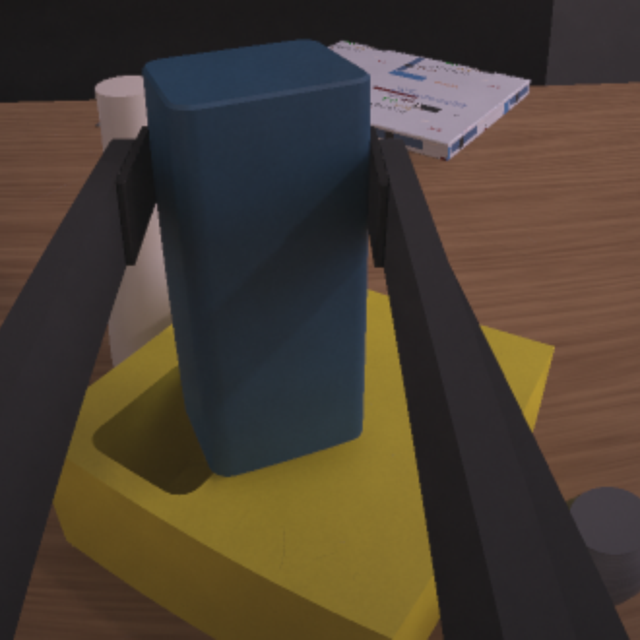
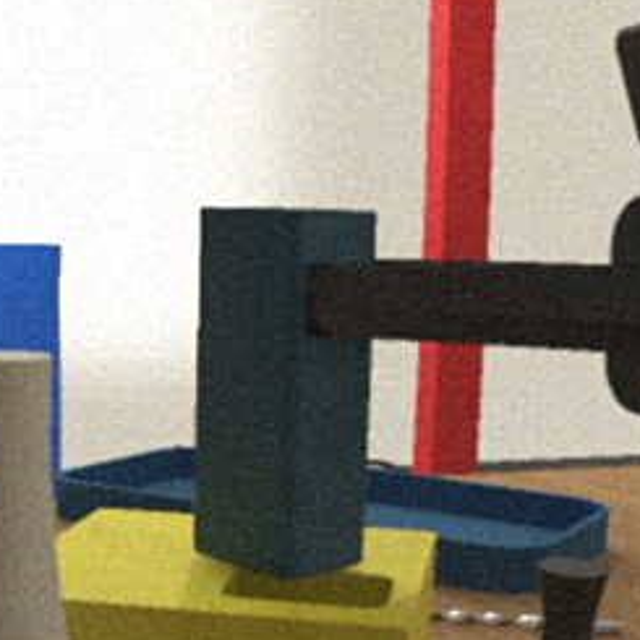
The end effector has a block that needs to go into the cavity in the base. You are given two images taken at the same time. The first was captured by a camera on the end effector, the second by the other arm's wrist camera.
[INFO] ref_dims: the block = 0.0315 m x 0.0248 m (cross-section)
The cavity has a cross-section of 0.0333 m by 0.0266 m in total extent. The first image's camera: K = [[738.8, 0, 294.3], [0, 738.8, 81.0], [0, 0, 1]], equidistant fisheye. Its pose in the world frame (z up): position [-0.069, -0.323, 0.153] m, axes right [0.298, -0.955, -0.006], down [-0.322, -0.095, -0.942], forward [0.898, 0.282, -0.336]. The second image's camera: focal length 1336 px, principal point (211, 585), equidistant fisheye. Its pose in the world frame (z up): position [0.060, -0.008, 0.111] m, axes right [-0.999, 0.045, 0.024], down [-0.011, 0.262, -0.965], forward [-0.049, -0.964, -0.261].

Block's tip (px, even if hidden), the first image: (272, 419)
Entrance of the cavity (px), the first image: (184, 423)
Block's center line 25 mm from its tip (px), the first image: (265, 324)
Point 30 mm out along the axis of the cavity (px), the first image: (170, 310)
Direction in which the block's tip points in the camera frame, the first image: [0.03, 0.95, 0.32]
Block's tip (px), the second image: (277, 556)
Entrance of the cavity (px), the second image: (310, 586)
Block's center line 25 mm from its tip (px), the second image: (280, 442)
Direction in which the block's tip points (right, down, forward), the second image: [-0.02, 0.96, 0.28]
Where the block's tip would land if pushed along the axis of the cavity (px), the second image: (276, 564)
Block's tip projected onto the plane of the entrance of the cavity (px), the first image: (272, 425)
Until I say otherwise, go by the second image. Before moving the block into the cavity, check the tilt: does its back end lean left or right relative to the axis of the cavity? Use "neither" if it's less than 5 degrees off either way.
neither
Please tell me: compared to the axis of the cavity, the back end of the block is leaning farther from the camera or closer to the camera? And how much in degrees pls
1 degree closer
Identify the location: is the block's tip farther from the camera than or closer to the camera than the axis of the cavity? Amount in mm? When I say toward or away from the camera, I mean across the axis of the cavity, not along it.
16 mm farther
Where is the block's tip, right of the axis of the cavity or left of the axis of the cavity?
Left
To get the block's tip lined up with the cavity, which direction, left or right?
Right
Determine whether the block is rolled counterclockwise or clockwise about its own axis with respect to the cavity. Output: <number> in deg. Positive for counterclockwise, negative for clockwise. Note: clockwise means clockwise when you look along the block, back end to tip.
-35
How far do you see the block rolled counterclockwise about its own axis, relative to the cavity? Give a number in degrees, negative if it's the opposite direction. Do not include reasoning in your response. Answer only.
-35
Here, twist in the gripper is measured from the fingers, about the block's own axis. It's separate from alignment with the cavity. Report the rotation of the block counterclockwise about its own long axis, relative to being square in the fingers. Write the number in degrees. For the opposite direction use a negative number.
22
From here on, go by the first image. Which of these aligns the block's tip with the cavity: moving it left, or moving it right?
Left
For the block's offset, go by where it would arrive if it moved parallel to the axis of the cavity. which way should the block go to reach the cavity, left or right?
left
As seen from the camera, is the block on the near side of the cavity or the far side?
near
